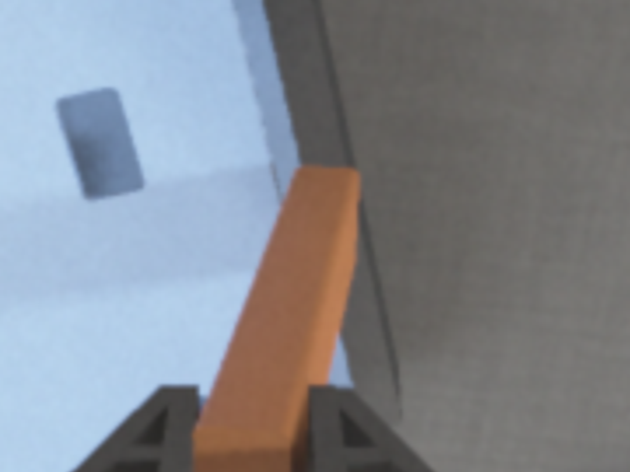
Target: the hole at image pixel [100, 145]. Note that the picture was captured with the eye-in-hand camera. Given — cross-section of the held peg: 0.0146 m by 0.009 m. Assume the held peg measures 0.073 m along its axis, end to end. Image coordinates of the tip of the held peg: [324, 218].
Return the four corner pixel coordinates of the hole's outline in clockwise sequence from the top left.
[51, 100], [116, 84], [147, 189], [84, 203]
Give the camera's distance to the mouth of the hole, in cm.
19.3 cm
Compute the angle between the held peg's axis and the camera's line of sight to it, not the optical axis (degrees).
21.2
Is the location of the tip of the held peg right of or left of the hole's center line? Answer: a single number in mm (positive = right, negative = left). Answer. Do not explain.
32.9
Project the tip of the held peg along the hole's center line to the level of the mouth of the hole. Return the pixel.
[325, 209]
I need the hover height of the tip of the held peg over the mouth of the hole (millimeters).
3.8
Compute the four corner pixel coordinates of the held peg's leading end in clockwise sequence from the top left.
[293, 165], [359, 169], [354, 268], [291, 265]
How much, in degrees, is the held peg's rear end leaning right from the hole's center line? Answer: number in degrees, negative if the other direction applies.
-4.6
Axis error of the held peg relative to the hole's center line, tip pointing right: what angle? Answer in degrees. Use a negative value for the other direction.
4.6
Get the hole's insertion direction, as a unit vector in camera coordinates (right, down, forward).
[0.06, -0.51, 0.86]
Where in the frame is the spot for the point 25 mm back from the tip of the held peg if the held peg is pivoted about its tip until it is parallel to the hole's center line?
[321, 286]
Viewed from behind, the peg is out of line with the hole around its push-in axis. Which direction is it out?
Clockwise
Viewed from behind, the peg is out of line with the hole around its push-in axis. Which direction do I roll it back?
Counterclockwise
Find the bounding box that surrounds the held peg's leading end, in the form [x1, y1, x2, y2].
[291, 165, 359, 268]
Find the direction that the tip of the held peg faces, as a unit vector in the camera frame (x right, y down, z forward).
[0.14, -0.51, 0.84]
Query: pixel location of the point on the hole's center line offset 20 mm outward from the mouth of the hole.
[74, 191]
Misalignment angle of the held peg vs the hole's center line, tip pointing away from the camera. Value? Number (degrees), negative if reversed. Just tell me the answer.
-2.3
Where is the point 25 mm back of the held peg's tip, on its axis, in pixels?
[303, 289]
